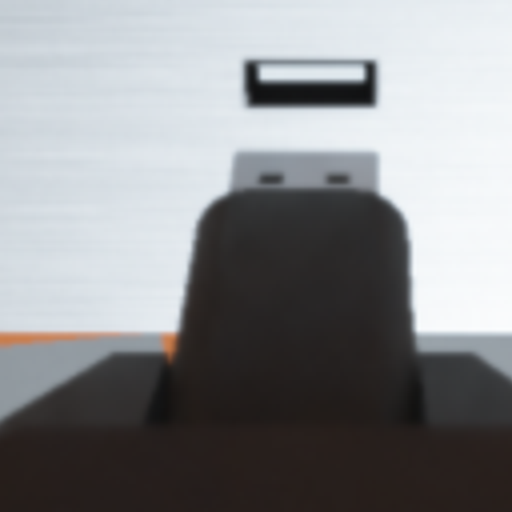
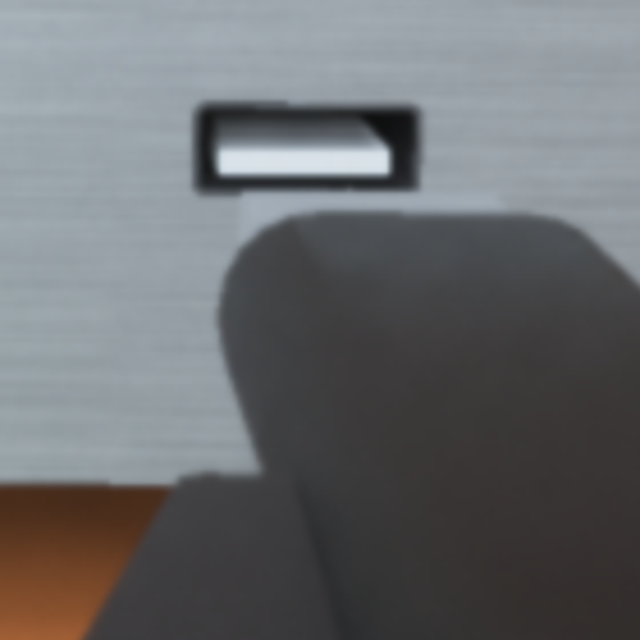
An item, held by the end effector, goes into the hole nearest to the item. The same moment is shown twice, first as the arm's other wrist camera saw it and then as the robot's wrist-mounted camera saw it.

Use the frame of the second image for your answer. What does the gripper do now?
It's lined up and straight, so guide it straight in.
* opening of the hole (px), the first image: (311, 84)
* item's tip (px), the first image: (306, 175)
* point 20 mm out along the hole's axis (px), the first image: (305, 175)
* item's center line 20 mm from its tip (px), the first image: (299, 287)
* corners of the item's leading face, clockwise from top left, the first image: (232, 149), (379, 149), (379, 199), (234, 199)
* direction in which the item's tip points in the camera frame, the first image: [0.00, -0.51, 0.86]
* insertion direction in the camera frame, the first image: [0.00, -0.51, 0.86]
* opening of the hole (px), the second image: (306, 149)
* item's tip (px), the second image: (366, 237)
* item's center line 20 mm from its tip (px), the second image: (458, 376)
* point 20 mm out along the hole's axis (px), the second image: (367, 239)
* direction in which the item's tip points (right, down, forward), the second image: [0.01, -0.16, 0.99]
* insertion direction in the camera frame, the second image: [0.01, -0.15, 0.99]
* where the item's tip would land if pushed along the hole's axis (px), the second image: (305, 148)
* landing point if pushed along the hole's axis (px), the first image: (311, 85)
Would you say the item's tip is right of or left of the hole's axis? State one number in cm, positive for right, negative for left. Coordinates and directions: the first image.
0.01
